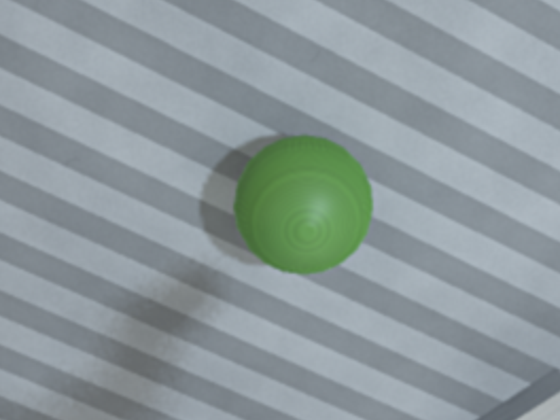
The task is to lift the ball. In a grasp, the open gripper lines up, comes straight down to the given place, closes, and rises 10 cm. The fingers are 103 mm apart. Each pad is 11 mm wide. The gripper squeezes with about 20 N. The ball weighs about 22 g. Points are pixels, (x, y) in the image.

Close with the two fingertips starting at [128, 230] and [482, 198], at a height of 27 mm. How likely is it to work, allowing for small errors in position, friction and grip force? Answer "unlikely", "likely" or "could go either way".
could go either way
